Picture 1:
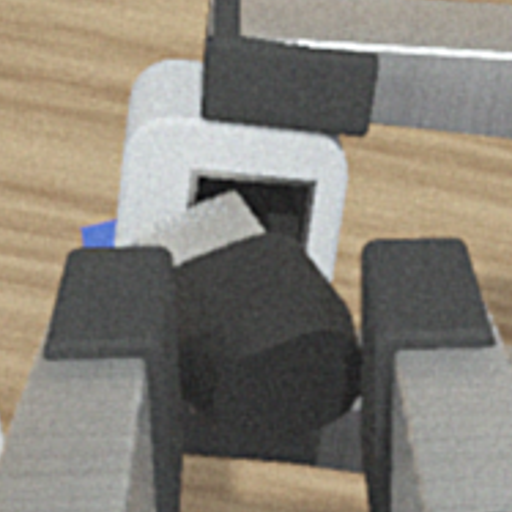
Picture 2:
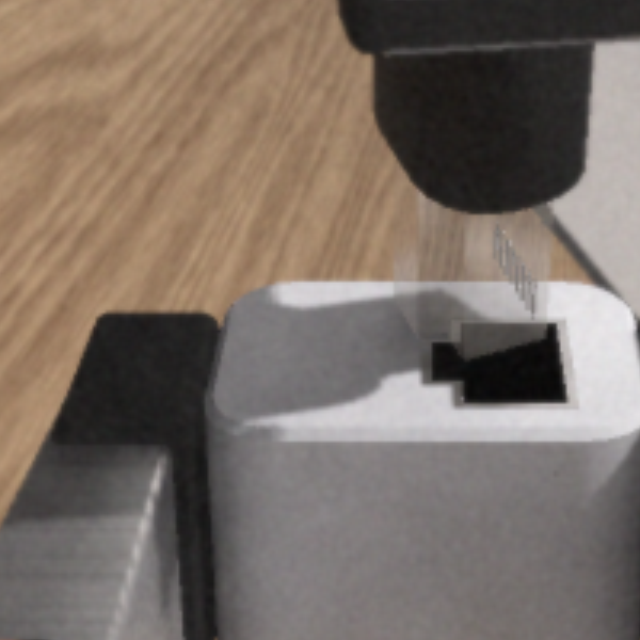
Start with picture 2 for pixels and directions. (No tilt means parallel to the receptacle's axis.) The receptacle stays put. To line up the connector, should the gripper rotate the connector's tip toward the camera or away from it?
Rotate the tip 15° toward the camera.

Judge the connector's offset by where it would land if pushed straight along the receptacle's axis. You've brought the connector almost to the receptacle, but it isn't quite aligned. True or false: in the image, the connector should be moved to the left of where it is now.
False

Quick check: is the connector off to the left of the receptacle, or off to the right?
It's off to the left.

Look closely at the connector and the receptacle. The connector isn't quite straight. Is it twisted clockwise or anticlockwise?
anticlockwise

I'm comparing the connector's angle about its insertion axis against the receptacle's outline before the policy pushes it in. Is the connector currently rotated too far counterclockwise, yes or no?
Yes.

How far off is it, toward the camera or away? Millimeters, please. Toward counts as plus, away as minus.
-5.9 mm

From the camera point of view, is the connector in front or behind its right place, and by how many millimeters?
Behind, 5.9 mm
